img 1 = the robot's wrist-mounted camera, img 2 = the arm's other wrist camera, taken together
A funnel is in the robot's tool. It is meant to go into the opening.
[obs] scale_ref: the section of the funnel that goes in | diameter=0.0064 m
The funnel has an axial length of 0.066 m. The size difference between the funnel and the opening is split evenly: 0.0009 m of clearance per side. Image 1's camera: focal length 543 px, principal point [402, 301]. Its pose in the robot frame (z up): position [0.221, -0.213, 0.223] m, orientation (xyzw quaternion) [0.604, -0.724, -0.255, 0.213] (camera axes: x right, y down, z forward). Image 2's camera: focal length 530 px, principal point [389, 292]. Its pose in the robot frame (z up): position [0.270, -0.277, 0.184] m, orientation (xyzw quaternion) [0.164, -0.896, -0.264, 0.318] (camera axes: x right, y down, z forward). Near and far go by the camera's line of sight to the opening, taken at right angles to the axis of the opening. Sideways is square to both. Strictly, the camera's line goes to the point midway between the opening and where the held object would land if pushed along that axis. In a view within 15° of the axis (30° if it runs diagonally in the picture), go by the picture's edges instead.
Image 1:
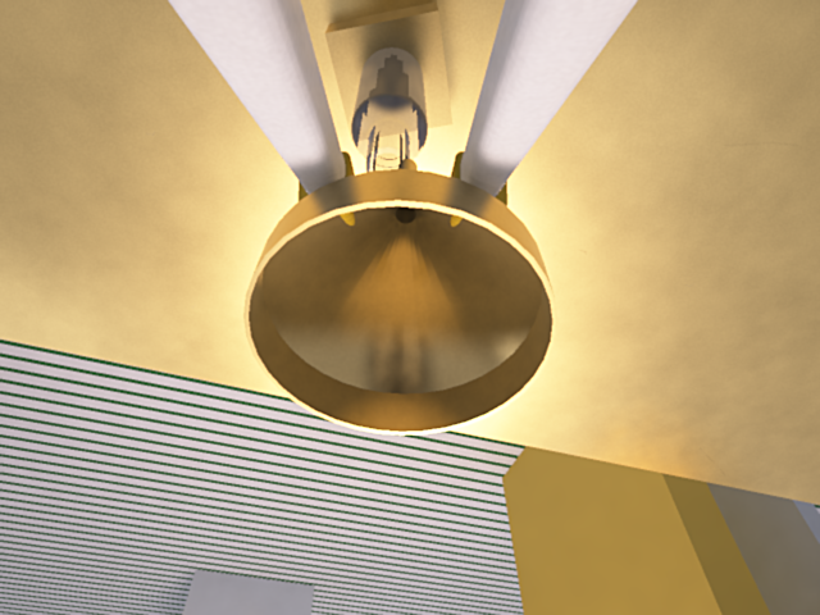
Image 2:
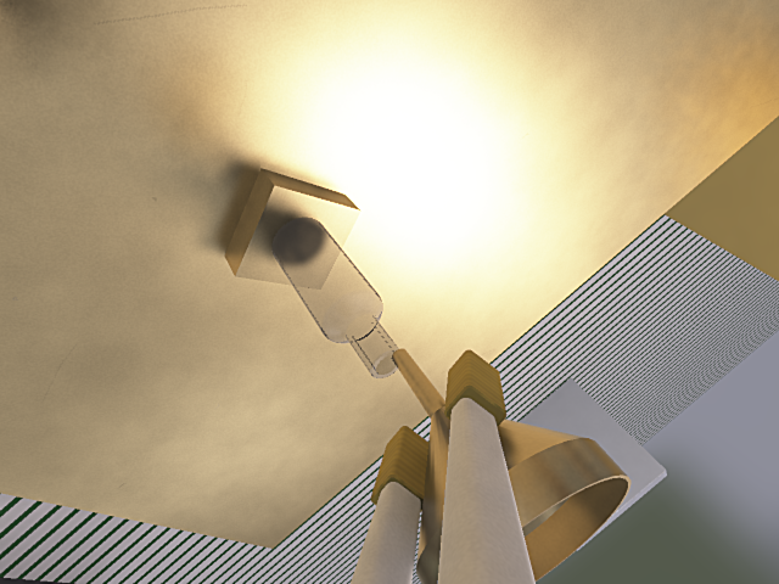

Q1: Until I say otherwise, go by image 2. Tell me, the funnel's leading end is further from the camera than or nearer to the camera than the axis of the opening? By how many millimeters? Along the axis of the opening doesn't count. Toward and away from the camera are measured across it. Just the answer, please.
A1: nearer, 2.6 mm
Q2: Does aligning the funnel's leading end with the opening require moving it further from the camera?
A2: yes
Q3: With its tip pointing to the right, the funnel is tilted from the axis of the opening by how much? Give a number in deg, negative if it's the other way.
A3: 1
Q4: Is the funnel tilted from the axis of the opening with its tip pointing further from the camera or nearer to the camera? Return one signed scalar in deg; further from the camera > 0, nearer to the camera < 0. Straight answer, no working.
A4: -1
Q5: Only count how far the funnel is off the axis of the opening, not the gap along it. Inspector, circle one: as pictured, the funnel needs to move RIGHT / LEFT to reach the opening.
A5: Left
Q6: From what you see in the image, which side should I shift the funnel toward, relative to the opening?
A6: The left
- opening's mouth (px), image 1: [387, 167]
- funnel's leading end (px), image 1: [407, 167]
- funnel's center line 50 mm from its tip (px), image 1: [402, 282]
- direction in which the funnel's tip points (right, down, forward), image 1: [0.03, -0.63, 0.77]
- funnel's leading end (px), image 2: [398, 354]
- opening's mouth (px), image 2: [387, 365]
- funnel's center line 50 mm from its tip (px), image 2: [497, 493]
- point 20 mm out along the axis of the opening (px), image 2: [421, 411]
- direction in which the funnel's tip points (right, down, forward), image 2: [-0.47, -0.60, 0.65]
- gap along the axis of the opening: 1.2 mm
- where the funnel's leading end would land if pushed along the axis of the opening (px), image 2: [396, 351]
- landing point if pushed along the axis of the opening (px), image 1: [407, 165]
